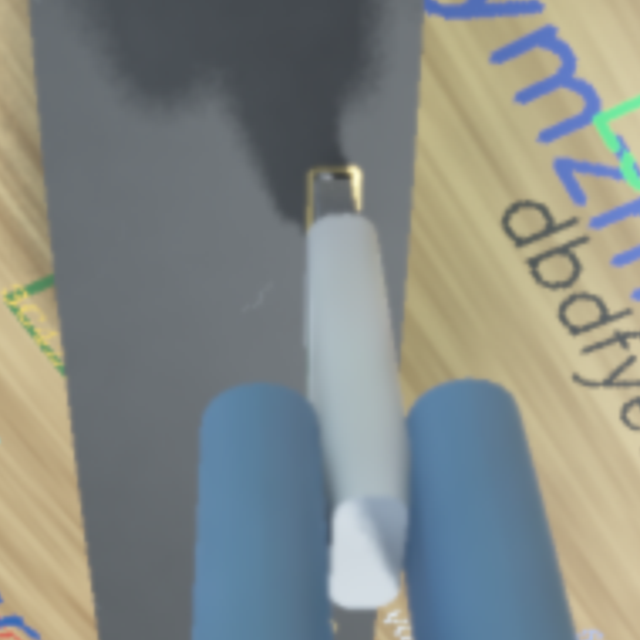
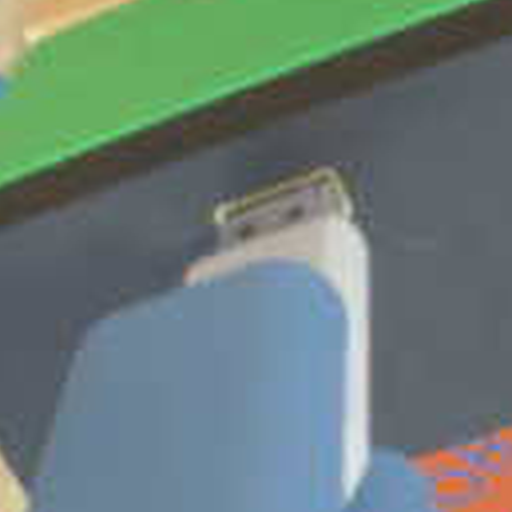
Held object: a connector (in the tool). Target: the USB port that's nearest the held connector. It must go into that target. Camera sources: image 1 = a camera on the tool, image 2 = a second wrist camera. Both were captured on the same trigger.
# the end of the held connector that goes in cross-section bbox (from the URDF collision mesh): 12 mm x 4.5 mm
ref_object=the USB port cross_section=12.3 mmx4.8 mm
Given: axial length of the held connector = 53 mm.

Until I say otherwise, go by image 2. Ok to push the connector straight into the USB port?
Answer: Yes. It's lined up and straight, so push it straight in.
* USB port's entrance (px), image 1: (332, 216)
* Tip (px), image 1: (333, 221)
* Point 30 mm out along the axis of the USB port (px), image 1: (350, 378)
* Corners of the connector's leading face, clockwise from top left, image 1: (315, 178), (353, 178), (350, 262), (313, 263)
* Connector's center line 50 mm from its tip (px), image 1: (365, 531)
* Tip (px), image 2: (282, 217)
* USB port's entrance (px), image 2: (282, 213)
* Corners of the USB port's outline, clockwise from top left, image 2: (220, 213), (328, 173), (345, 212), (238, 251)
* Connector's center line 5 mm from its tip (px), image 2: (279, 238)
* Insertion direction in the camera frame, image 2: [-0.03, -0.47, 0.88]
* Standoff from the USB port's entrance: 1 mm
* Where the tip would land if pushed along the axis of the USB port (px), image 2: (282, 212)
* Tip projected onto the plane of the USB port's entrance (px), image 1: (332, 216)
